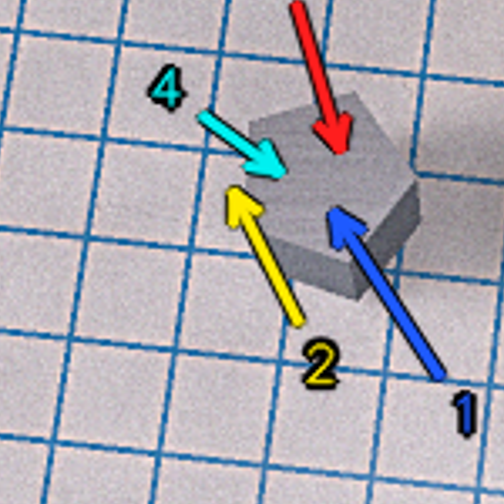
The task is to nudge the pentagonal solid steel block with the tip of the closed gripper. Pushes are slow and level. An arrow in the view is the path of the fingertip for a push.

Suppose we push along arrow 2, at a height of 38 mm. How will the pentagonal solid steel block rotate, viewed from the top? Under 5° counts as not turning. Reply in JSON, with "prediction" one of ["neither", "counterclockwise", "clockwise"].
{"prediction": "clockwise"}
